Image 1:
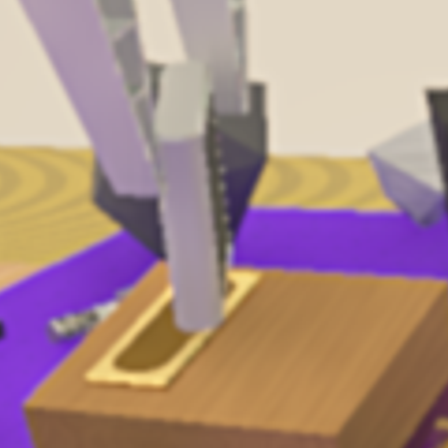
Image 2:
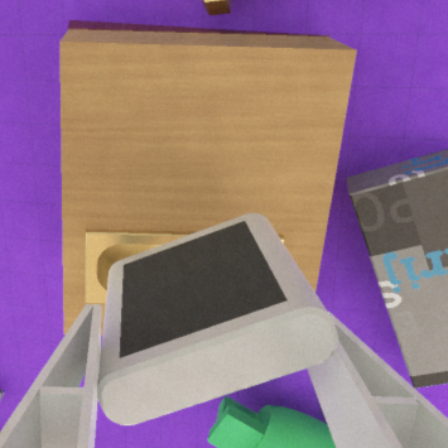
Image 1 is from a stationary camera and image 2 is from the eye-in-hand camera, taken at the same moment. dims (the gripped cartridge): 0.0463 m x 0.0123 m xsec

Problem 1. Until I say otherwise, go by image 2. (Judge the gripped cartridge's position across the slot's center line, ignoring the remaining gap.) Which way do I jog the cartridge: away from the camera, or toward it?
away
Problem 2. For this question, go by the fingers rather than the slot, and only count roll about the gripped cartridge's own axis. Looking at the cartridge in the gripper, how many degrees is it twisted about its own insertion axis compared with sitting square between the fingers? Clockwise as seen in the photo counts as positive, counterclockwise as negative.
-23°
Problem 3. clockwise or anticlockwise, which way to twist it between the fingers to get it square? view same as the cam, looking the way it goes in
clockwise
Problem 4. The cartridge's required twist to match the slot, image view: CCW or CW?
CW
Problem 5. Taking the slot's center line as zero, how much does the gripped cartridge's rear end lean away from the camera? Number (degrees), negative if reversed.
-6
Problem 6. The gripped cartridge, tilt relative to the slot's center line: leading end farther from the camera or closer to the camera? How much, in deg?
6° farther
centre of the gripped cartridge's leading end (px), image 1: (204, 288)
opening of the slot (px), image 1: (175, 323)
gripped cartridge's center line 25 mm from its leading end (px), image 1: (194, 205)
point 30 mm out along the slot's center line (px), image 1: (152, 225)
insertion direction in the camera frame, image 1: [0.15, 0.87, 0.48]
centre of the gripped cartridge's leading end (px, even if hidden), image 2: (189, 255)
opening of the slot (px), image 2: (182, 271)
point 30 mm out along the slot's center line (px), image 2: (191, 330)
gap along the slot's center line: 11.8 mm
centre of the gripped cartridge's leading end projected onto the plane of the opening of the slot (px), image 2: (186, 236)
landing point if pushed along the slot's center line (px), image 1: (213, 326)
